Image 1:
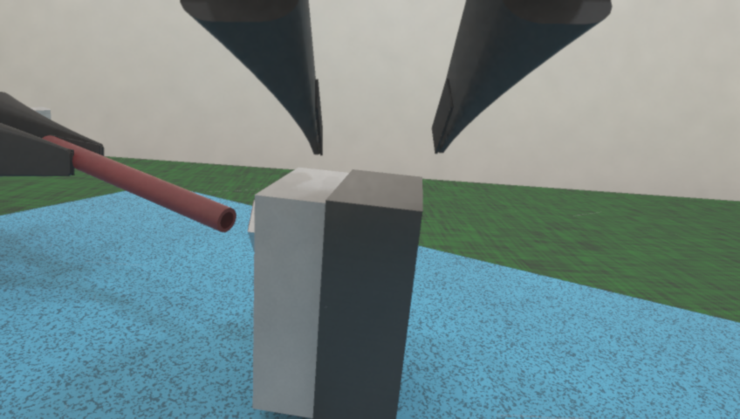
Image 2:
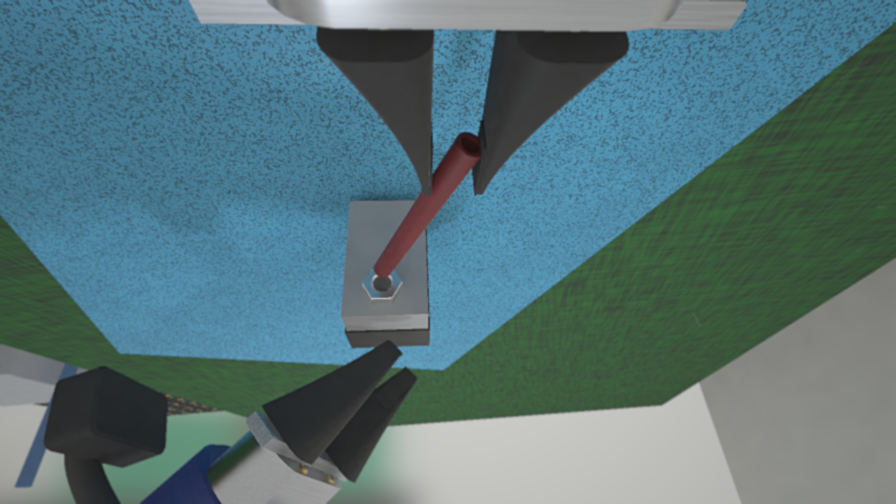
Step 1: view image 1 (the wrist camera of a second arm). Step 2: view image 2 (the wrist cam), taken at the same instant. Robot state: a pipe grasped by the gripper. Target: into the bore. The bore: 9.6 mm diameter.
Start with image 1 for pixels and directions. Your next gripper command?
Tilt the pipe's rear end 13° down in the image and 16° closer to the camera, pivoting on its tip. Shift the pipe 0.9 mm up in the image and 1.6 mm closer to the camera. Then guide it straight in.
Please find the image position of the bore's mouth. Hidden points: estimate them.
(259, 221)
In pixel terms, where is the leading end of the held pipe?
(227, 220)
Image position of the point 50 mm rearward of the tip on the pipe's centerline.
(130, 179)
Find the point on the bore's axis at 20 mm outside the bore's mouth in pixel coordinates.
(203, 214)
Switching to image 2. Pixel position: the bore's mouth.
(382, 282)
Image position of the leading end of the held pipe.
(382, 269)
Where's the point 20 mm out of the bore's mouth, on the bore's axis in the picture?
(378, 263)
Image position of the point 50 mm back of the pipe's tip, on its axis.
(414, 224)
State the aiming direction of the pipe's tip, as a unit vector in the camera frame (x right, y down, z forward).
[-0.37, 0.39, 0.84]
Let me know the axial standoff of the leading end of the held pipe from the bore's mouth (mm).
11.9 mm
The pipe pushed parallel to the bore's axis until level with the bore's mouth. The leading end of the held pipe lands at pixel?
(384, 280)
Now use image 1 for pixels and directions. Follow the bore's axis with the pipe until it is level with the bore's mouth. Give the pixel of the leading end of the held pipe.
(260, 224)
